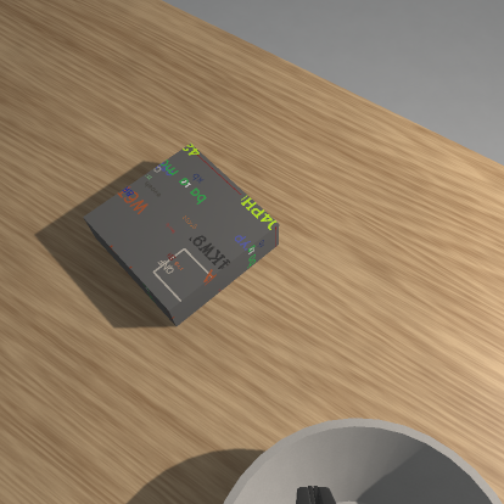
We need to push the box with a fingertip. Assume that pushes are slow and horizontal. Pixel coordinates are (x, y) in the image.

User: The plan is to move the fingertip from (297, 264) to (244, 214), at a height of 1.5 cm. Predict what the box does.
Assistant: It slides, and turns counterclockwise by about 15° (seen from above).
